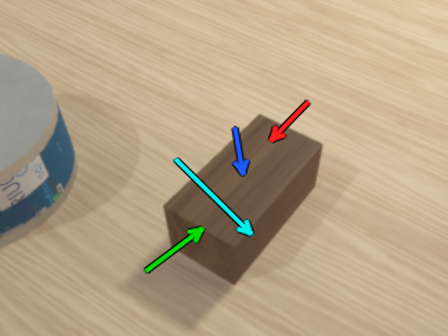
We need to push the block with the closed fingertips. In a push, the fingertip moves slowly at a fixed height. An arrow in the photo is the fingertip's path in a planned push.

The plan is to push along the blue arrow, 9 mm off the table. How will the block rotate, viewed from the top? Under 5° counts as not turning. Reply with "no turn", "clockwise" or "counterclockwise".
clockwise
